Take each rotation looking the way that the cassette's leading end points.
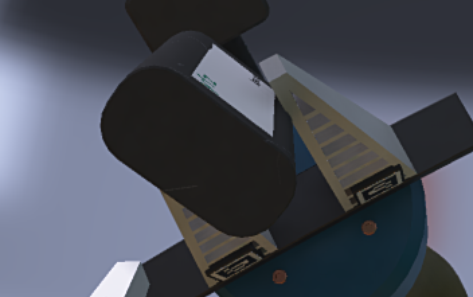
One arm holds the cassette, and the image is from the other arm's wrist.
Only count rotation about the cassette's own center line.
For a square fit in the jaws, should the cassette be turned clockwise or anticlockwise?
Anticlockwise
